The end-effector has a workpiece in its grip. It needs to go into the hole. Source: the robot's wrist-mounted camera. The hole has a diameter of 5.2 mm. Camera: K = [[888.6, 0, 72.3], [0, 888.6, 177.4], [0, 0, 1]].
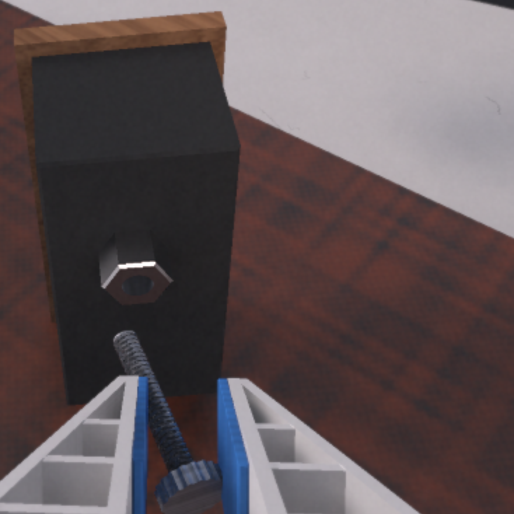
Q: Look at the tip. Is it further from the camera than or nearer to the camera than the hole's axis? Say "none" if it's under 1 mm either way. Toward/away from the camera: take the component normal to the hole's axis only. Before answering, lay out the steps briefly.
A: Tip at (124, 338), hole at (137, 285)
Gap along the axis ≈ 9.6 mm
Pushed straight in, it lands at (118, 290)
Its miss has a component of 1.9 px further from the camera
Scale that way ≈ 3.9 px/mm
Offset = 1.9 / 3.9 = 0.5 mm
Answer: none
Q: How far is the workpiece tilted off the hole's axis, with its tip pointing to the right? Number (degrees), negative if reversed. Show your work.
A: Tip at (124, 338)
20 mm back along its center line: (172, 447)
If it were straight, that would be at (138, 454)
The difference has a component of 34.8 px to the right
At about 7.17 px/mm, that's 34.8 / 7.17 = 4.9 mm
Its tail end leans asin(4.9 / 20) = 14° that way, so its tip points to the left
Answer: -14
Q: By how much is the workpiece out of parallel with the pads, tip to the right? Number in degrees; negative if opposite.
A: -21
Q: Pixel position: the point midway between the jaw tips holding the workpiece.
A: (182, 425)
